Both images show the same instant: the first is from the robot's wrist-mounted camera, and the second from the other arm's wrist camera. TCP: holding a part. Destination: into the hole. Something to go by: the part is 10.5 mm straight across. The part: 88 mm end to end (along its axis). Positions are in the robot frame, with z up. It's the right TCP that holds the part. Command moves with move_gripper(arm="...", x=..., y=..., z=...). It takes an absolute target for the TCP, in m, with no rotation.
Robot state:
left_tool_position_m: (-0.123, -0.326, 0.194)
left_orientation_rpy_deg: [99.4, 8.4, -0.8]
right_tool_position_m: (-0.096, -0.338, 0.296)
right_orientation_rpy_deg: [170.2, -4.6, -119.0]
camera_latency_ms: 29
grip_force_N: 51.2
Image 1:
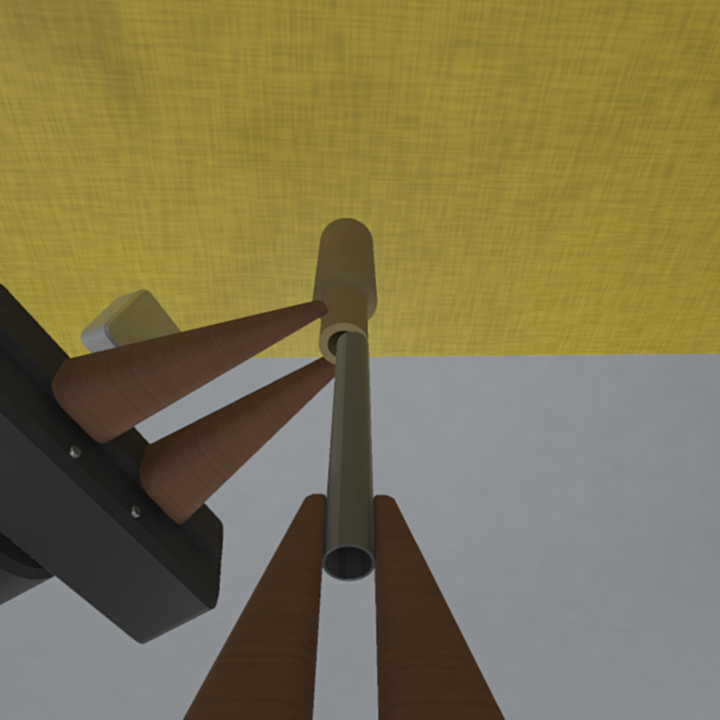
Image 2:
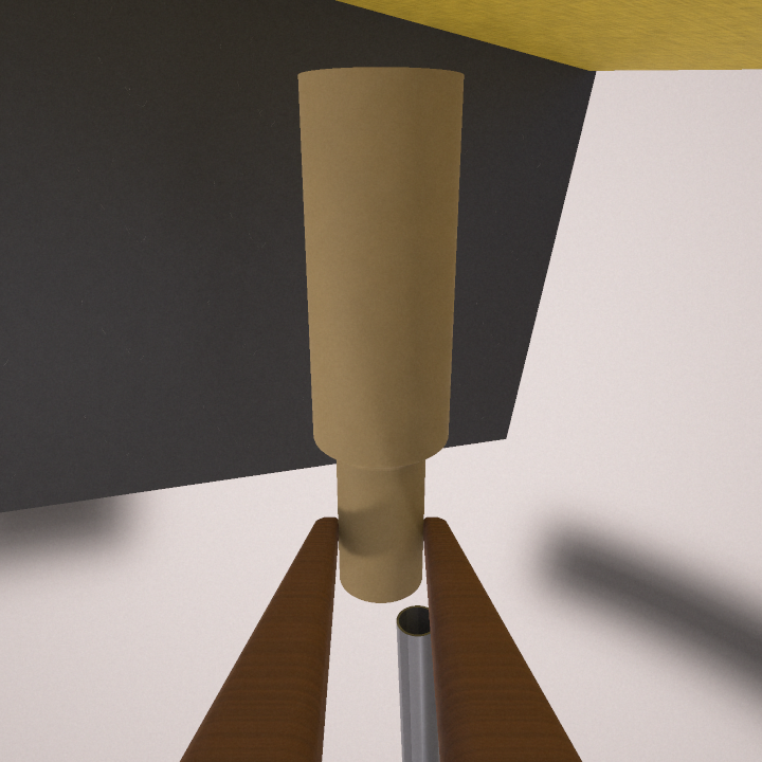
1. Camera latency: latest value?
29 ms
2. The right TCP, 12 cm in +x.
move_gripper(arm="right", x=0.024, y=-0.338, z=0.296)
